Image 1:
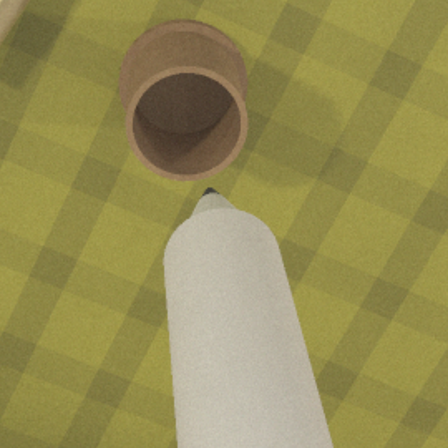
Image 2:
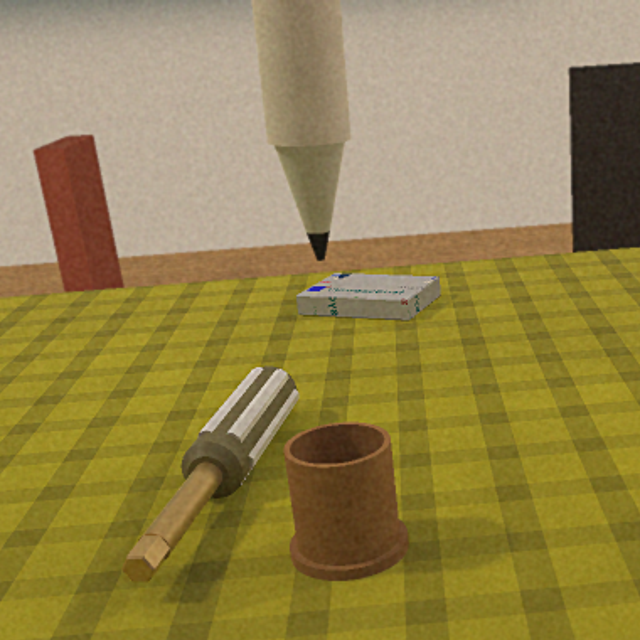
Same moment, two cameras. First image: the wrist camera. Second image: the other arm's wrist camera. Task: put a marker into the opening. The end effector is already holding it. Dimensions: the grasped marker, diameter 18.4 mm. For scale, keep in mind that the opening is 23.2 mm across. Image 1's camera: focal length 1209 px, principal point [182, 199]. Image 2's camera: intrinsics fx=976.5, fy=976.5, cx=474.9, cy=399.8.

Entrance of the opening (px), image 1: [186, 124]
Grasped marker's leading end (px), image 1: [209, 192]
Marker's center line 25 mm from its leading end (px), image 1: [220, 255]
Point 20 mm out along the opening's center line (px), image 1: [189, 159]
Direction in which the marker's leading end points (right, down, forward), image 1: [-0.05, -0.41, 0.91]
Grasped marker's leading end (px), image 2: [320, 259]
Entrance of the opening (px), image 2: [337, 443]
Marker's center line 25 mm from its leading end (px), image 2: [310, 149]
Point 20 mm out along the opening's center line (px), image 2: [327, 367]
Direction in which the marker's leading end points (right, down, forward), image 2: [0.03, 0.93, 0.38]
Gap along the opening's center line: 44.8 mm
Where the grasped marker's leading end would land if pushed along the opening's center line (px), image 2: [342, 435]
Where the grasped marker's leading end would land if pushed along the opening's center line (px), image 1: [199, 108]

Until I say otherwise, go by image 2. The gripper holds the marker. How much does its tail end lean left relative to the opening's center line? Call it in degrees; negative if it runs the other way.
-1

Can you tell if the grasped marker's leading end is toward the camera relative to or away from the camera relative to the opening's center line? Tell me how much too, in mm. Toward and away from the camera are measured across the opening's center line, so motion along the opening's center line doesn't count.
Away, 4.4 mm

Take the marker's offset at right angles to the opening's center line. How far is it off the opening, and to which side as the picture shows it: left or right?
1.4 mm to the right
